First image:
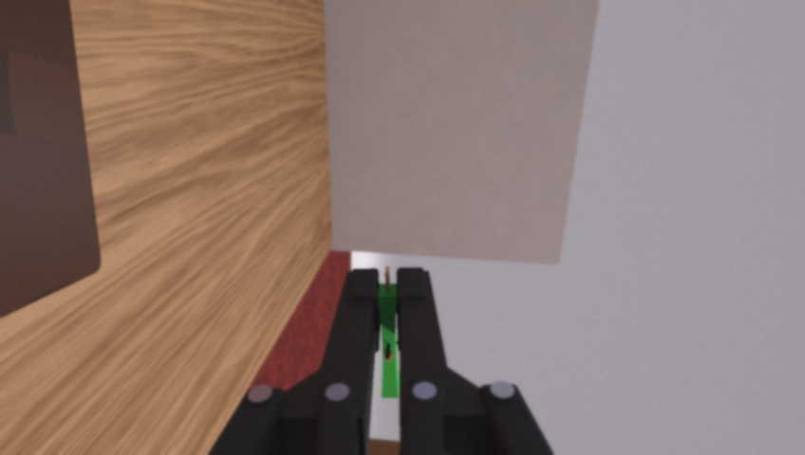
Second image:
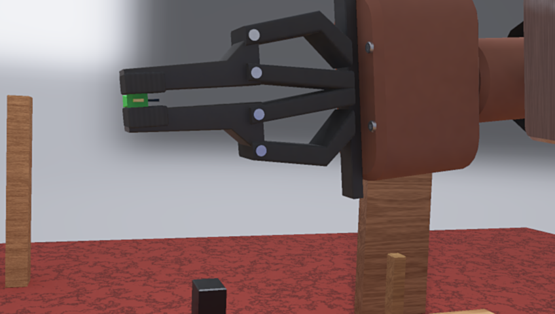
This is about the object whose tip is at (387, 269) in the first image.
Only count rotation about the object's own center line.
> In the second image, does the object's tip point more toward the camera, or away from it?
toward

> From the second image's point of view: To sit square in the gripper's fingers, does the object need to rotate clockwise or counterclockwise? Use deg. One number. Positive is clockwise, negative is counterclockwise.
-2
